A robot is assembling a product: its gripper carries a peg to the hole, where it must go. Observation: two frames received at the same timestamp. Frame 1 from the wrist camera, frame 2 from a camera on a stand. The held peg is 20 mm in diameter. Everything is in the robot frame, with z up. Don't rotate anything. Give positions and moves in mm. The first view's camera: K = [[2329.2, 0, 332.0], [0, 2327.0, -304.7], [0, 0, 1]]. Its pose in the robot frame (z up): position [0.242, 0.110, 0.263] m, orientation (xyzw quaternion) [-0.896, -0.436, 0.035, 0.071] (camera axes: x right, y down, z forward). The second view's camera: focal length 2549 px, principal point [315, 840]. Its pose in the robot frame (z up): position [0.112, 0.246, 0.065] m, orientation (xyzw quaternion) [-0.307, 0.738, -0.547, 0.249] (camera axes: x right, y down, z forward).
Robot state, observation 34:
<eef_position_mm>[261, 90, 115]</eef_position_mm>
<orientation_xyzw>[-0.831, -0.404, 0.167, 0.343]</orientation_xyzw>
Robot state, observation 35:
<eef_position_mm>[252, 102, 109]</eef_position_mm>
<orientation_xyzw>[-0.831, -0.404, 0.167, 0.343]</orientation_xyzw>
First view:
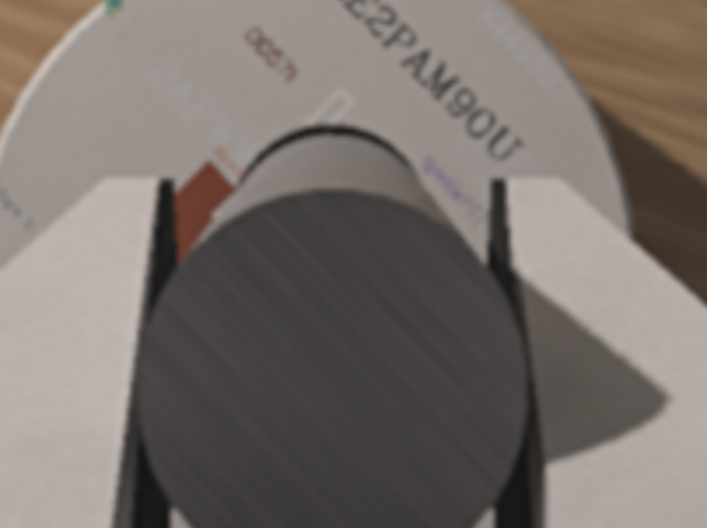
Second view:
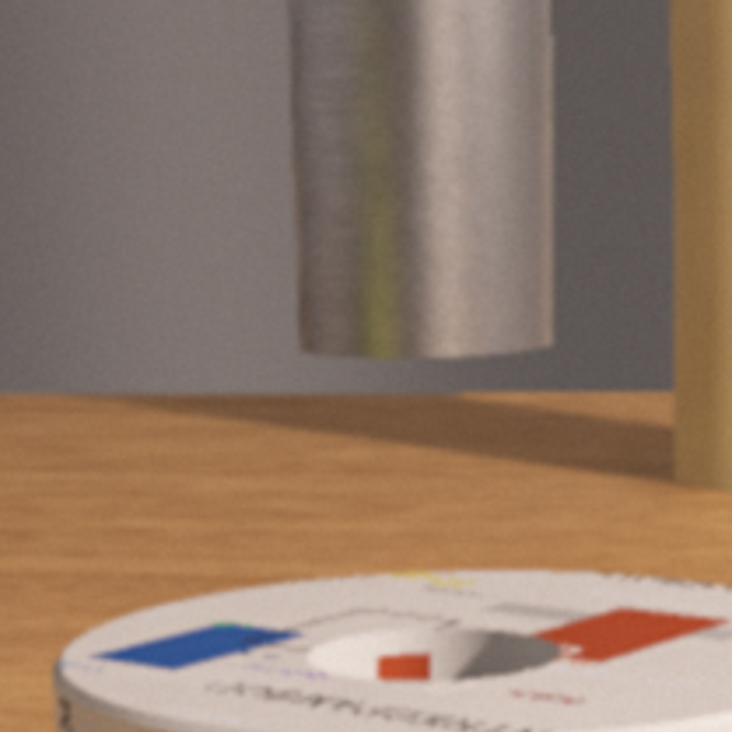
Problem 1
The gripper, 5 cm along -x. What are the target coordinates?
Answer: [202, 102, 109]
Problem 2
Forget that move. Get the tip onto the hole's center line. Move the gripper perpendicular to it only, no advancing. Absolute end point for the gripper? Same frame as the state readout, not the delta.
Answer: [252, 102, 109]
